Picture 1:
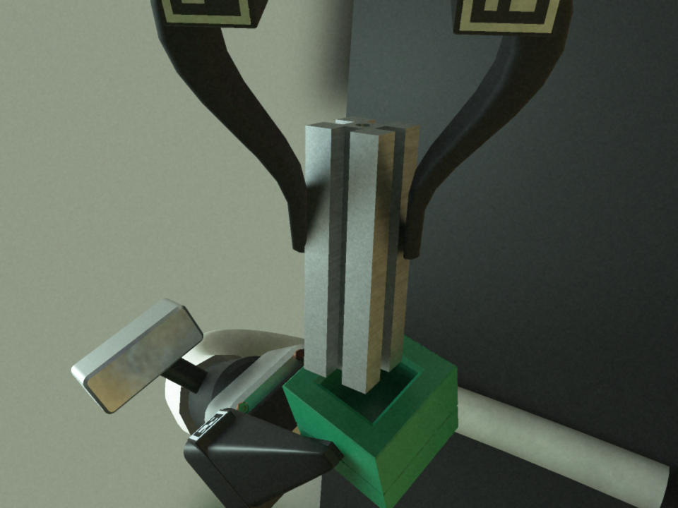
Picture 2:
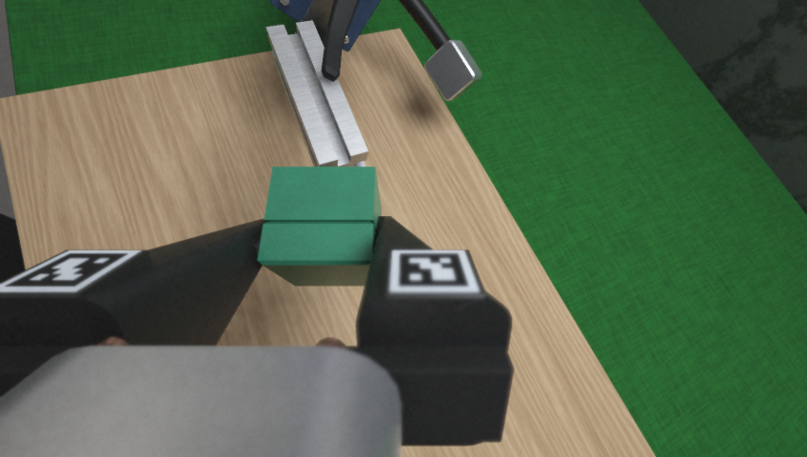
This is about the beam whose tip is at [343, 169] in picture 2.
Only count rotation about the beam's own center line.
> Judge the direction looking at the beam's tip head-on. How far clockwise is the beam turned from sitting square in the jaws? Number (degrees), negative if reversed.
-28
